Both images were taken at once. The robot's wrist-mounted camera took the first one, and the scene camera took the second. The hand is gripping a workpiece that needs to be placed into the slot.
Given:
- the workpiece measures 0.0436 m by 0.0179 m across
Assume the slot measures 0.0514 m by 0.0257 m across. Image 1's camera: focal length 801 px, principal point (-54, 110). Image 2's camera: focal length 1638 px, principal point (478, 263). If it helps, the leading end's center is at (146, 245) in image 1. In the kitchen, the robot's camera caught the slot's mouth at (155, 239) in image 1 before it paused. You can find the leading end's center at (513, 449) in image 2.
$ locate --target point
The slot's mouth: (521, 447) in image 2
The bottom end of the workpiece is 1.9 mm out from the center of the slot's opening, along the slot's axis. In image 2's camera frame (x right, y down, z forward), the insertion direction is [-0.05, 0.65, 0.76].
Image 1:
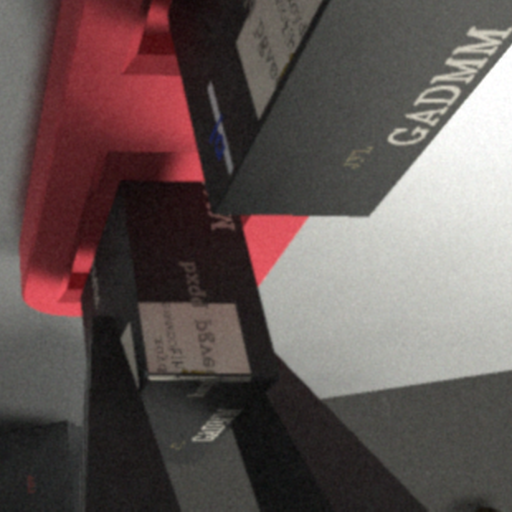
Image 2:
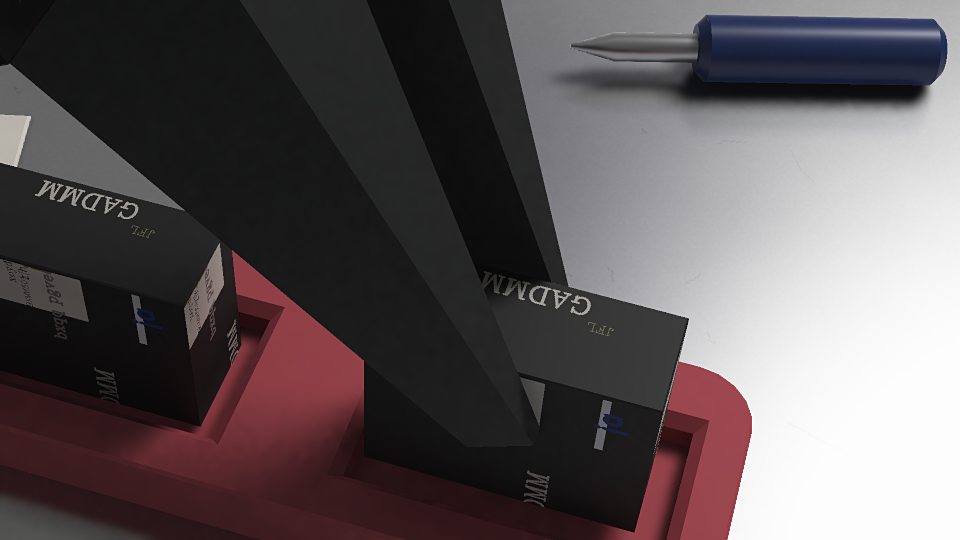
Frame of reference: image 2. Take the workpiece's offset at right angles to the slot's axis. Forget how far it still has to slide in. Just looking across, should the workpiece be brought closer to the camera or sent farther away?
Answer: farther away

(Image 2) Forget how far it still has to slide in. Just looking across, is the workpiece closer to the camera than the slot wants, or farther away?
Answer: closer

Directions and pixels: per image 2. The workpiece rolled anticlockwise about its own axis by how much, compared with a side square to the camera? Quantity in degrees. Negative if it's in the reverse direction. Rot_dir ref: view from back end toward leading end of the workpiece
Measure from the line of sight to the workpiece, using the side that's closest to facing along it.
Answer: -10
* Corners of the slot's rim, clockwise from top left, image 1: (109, 158), (271, 160), (189, 300), (66, 298)
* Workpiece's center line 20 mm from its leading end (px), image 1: (164, 353)
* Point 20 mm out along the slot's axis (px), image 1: (173, 344)
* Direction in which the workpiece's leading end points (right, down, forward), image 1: [0.01, -0.79, 0.61]
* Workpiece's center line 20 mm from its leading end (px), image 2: (522, 373)
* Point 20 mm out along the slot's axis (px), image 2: (531, 372)
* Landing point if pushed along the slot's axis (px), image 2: (512, 456)
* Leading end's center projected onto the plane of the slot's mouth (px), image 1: (145, 236)
